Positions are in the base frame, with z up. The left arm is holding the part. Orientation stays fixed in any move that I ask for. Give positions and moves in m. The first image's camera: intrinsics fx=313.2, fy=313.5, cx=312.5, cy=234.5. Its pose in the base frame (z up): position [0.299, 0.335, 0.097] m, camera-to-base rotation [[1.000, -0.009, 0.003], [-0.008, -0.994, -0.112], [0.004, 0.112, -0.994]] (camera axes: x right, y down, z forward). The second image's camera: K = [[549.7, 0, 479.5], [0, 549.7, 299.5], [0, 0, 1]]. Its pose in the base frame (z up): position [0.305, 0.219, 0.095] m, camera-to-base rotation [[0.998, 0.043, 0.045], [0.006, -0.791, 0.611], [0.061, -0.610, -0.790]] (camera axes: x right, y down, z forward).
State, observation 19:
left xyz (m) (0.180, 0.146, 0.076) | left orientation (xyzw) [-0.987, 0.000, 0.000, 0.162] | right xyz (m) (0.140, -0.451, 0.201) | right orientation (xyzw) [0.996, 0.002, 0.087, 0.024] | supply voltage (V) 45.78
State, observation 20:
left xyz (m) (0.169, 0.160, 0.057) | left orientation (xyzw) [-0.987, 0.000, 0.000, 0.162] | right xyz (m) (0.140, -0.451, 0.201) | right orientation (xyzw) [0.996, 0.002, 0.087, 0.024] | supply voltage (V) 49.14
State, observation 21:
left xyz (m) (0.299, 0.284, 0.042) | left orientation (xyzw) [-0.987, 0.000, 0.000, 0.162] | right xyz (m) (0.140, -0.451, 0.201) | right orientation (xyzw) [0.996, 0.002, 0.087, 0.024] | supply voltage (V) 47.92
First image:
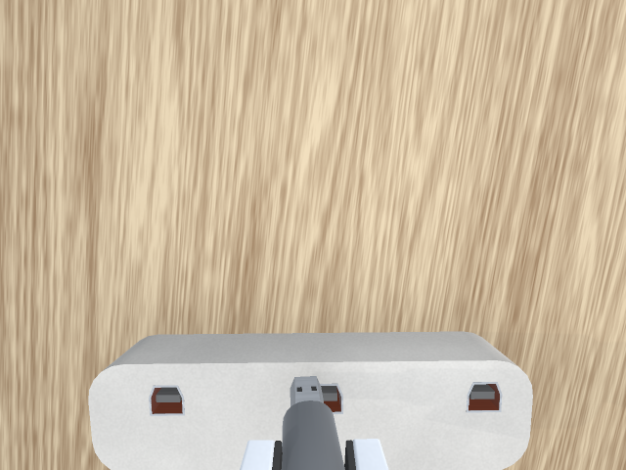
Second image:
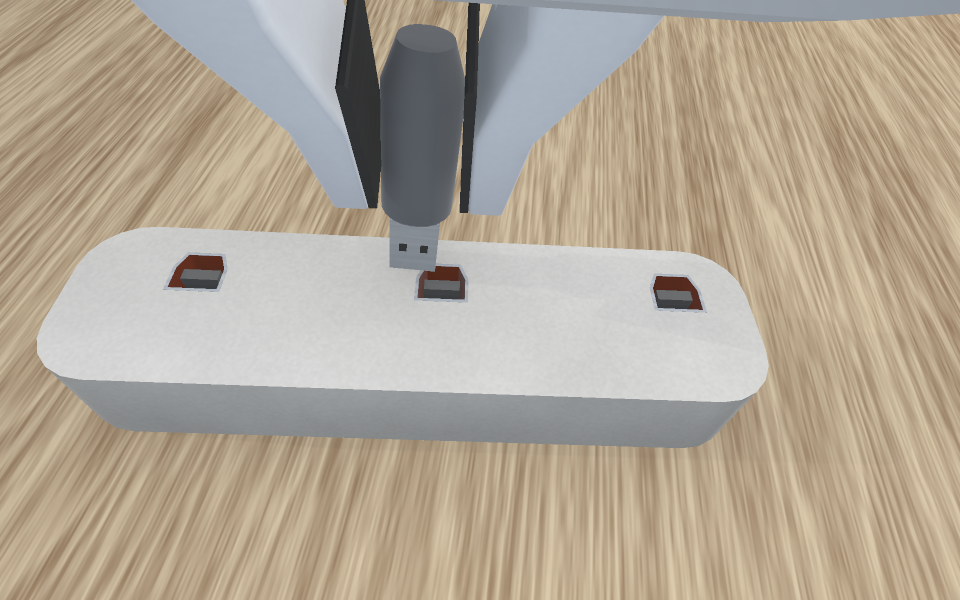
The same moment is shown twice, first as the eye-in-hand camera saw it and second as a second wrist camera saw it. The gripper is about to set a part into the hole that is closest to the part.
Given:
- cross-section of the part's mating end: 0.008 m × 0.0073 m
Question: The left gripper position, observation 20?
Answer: (0.169, 0.160, 0.057)
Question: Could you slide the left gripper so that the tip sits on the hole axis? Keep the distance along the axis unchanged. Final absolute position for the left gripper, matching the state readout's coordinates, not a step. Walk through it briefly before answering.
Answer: Now at (0.299, 0.284, 0.042)
Move by (0.005, -0.004, 0.000)
x: 0.299 + 0.005 = 0.304
y: 0.284 - 0.004 = 0.280
z: 0.042 + 0.000 = 0.042
=> (0.304, 0.280, 0.042)
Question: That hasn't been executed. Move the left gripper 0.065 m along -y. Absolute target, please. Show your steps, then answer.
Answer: Now at (0.299, 0.284, 0.042)
Move by (0.000, -0.065, 0.000)
x: 0.299 + 0.000 = 0.299
y: 0.284 - 0.065 = 0.219
z: 0.042 + 0.000 = 0.042
=> (0.299, 0.219, 0.042)
